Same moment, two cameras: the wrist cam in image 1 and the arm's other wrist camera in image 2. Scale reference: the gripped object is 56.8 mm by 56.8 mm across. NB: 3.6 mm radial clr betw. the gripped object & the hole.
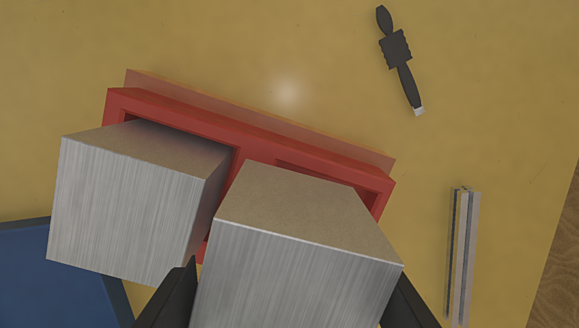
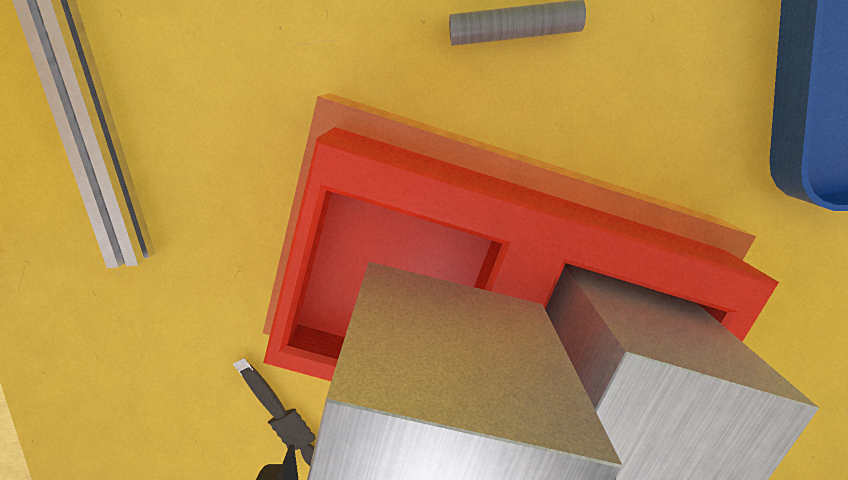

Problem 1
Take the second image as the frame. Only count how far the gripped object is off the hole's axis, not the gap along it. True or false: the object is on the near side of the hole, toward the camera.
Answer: False
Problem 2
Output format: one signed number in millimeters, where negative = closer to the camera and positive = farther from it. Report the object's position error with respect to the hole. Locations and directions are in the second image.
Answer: 11.1
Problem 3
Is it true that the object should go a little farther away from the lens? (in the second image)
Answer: No
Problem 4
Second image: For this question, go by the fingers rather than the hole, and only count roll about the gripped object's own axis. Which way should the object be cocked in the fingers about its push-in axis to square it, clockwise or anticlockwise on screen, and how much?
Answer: anticlockwise, 16°
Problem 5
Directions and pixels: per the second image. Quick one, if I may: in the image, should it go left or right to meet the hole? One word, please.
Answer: left
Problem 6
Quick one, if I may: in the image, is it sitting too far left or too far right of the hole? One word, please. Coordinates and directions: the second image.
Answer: right
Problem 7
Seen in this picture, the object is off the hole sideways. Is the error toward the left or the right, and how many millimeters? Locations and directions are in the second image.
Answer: Toward the right, 16.5 mm
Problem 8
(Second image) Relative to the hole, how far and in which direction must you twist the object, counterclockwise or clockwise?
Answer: Twist it 3° clockwise.
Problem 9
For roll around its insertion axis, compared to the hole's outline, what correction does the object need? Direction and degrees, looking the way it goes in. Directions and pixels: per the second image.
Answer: Clockwise 3°
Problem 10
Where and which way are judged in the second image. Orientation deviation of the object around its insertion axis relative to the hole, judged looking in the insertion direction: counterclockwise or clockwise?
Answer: counterclockwise
